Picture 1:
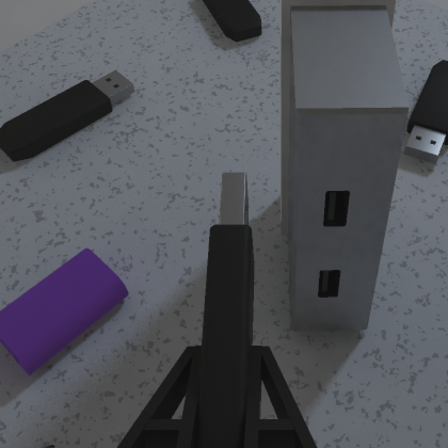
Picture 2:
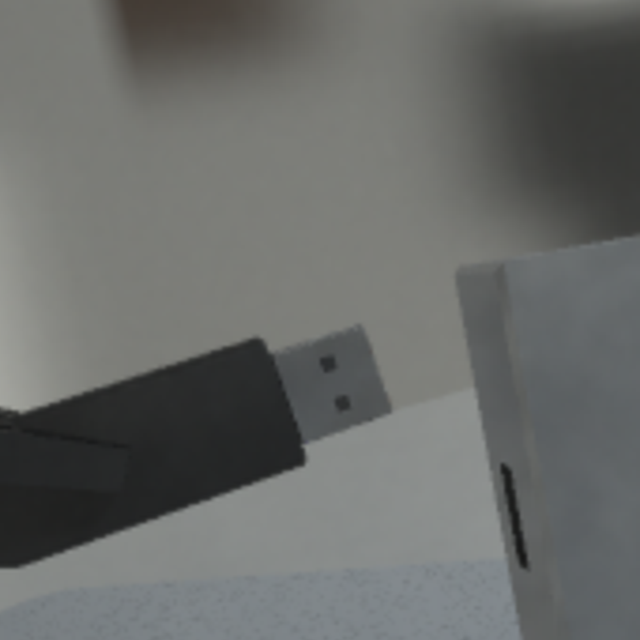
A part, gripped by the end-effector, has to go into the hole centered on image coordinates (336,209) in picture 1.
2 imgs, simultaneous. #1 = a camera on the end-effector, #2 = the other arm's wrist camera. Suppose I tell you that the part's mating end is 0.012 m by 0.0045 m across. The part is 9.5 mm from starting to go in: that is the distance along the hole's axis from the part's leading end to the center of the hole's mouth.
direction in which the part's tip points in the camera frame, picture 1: [0.00, -0.80, 0.60]
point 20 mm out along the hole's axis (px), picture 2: [344, 559]
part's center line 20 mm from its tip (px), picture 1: [231, 287]
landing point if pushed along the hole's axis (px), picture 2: [448, 353]
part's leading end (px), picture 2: [376, 367]

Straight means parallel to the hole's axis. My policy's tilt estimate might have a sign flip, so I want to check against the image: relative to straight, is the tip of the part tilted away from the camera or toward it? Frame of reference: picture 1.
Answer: The tip is tilted toward the camera.

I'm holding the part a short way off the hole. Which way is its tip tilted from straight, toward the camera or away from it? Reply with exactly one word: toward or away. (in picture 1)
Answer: toward

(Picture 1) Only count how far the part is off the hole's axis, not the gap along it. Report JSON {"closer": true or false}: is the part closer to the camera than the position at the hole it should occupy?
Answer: {"closer": true}

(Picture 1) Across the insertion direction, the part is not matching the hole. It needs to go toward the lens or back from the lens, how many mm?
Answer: Back from the lens, 19.2 mm.
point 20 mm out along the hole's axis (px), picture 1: [343, 288]
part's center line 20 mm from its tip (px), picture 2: [221, 420]
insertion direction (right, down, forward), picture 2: [0.92, -0.20, 0.34]
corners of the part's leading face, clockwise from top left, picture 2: [359, 323], [363, 324], [394, 413], [388, 410]
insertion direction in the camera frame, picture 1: [-0.01, -0.71, 0.71]
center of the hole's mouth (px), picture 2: [514, 517]
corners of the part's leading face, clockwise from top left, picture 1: [222, 171], [246, 171], [248, 205], [226, 205]

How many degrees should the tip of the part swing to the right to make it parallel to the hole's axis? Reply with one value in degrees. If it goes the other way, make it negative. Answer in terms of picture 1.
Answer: -1

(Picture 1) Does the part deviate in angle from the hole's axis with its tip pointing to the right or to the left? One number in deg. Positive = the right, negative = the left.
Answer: 1
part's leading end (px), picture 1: [236, 189]
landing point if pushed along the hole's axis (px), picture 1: [237, 152]
